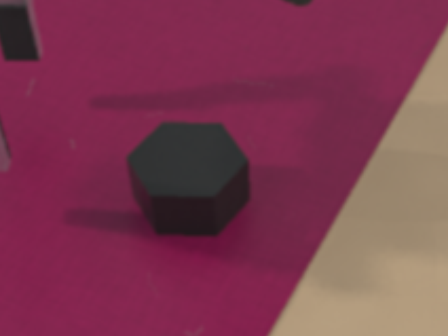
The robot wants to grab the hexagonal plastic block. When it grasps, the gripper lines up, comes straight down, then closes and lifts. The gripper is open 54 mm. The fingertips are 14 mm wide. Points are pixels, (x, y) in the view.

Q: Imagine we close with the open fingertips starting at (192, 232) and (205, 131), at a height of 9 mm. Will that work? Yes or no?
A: Yes
